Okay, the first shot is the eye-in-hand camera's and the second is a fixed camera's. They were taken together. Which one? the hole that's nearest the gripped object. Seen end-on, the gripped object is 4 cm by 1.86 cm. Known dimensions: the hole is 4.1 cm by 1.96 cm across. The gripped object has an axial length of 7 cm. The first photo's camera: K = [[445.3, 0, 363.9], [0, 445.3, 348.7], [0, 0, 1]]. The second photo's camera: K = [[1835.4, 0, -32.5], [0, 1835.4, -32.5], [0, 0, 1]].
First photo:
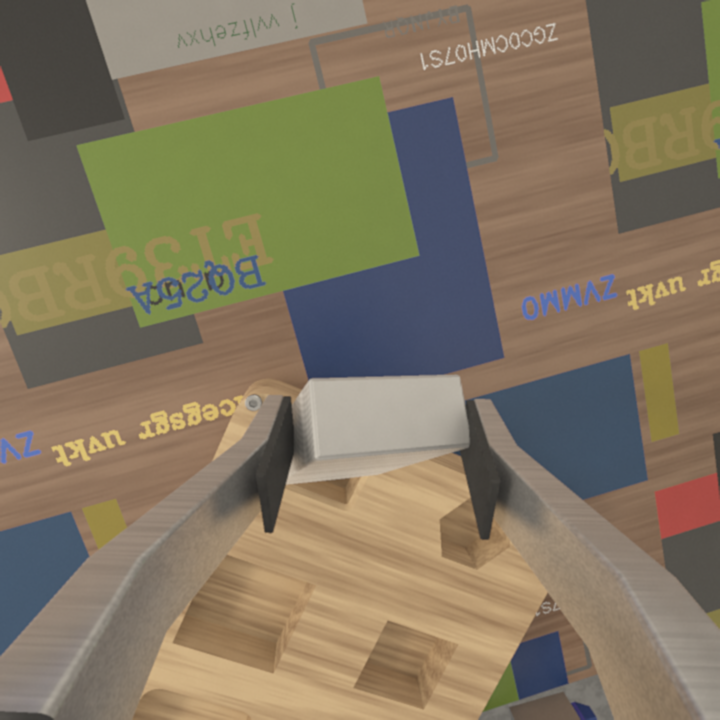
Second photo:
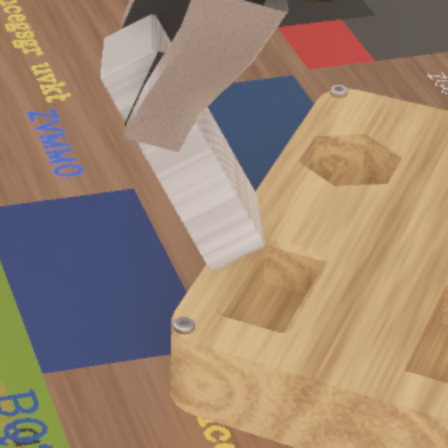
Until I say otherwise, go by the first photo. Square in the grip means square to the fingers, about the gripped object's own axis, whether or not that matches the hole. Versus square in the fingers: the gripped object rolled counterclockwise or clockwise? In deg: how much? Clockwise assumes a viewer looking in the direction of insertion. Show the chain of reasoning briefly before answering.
Across its tip, its midline runs from [323, 432] to [327, 477]
Square in the fingers, that would run from [327, 432] to [324, 477]
So it's rolled about 9° counterclockwise
=> Counterclockwise, 9°
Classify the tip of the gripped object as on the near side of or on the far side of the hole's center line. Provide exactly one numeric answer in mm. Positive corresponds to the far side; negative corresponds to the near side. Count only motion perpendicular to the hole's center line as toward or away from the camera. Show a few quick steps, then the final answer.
The first photo: tip at [325, 454], hole at [312, 469]
The second photo: tip at [235, 234], hole at [274, 283]
Let g be the gap along the axis, d the offset away from the first photo's camera, and s the offset to the right in the first photo
s ≈ 5.3 mm
In the first photo it looks -5.4 mm out along the axis: 0.41 g + 0.91 d - 0.03 s = -5.4
In the second photo it looks 13.7 mm out along the axis: 0.8 g + 0.09 d + 0.59 s = 13.7
Solving: g = 14.6 mm, d = -12.3 mm
=> -12.3
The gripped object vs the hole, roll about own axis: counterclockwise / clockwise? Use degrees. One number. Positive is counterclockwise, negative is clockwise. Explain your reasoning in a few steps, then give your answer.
Across its tip, its midline runs from [323, 432] to [327, 477]
Matched to the hole, that would run from [333, 434] to [318, 476]
So it's rolled about 26° counterclockwise
=> +26
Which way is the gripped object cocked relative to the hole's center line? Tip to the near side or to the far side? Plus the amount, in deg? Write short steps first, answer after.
Tip at [325, 454]
50 mm back along its center line: [368, 429]
If it were straight, that would be at [330, 528]
The difference has a component of 84.3 px to the near side
At about 3.47 px/mm, that's 84.3 / 3.47 = 24.3 mm
Its tail end leans asin(24.3 / 50) = 29° that way, so its tip points to the far side
=> Far side, 29°
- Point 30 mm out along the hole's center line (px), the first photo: [312, 506]
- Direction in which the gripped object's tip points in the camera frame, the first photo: [-0.31, 0.35, 0.88]
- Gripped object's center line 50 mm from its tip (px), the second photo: [158, 99]
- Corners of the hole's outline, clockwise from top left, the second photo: [267, 240], [325, 256], [283, 329], [221, 311]
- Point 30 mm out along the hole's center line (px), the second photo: [280, 203]
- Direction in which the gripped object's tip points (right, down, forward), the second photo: [0.49, 0.85, 0.17]
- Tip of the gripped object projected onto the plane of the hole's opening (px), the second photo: [233, 272]
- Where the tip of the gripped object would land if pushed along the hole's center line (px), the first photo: [324, 440]
